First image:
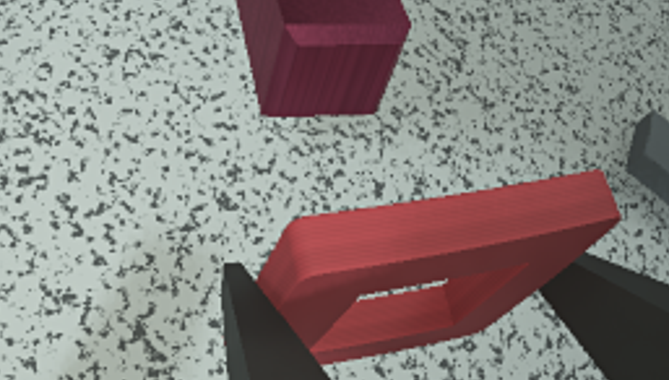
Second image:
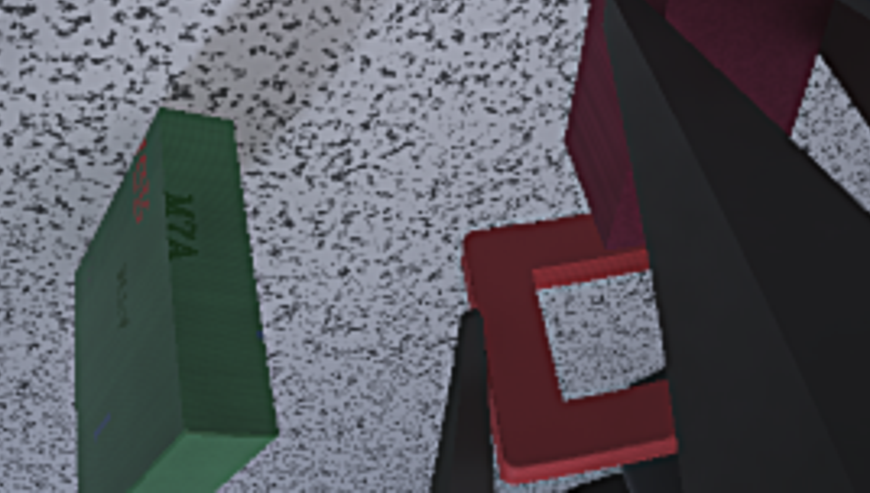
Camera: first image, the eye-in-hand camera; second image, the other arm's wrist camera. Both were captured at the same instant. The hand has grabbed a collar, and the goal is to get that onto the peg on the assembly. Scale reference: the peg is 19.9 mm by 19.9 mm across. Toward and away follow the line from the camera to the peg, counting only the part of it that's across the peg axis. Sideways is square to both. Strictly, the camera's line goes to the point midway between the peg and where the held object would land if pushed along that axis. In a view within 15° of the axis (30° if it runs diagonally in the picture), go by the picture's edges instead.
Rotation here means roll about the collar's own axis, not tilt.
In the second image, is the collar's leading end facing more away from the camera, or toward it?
Toward

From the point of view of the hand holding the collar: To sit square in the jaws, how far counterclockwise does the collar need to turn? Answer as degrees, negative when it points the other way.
-2
